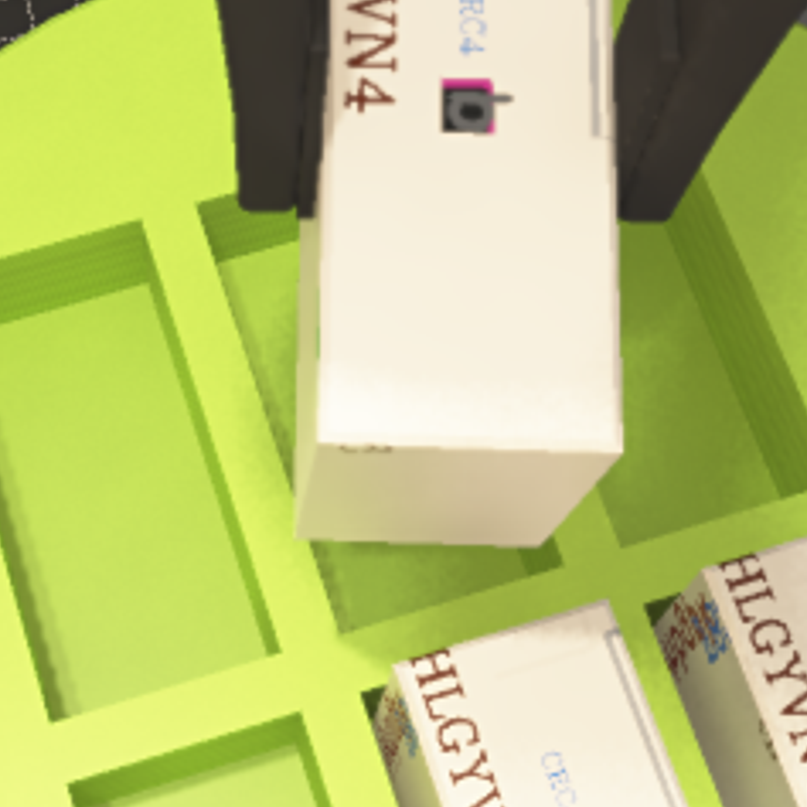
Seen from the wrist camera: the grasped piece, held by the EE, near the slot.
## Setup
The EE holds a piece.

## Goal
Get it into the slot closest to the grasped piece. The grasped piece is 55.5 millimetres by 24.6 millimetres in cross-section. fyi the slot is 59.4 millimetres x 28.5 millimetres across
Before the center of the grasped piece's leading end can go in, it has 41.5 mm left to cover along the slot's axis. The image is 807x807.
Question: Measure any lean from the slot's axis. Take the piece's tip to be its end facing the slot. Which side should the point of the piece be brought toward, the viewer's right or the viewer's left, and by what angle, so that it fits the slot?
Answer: The viewer's right, 2°
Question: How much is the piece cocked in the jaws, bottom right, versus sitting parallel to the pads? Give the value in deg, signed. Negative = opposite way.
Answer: -1
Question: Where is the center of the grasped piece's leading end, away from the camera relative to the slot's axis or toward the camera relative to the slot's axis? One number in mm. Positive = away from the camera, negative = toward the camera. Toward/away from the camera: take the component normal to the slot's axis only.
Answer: -4.5
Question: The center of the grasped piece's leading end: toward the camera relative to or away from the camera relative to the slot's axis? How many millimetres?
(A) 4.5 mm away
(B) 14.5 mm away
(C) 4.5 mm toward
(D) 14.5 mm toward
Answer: C
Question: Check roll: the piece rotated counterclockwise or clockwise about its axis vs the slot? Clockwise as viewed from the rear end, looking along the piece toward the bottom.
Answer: clockwise
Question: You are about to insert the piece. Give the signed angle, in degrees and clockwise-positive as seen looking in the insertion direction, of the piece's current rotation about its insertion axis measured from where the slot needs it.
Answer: +19°
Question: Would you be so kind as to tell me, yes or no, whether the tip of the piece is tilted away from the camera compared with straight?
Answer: Yes
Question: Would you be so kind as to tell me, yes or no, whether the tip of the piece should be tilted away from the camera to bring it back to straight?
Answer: No
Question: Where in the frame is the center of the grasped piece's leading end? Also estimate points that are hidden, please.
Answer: [416, 282]
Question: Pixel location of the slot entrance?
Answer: [373, 378]
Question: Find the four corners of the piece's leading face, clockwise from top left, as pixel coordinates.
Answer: [310, 41], [523, 48], [529, 540], [301, 533]
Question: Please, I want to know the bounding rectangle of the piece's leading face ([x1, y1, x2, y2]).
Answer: [301, 41, 529, 540]
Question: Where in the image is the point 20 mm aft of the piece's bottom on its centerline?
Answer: [439, 216]
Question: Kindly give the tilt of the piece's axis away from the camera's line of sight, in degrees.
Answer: 19
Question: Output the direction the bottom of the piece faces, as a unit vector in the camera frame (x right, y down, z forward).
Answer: [-0.02, 0.27, 0.96]
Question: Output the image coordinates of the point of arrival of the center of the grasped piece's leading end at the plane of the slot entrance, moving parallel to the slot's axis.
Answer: [387, 416]
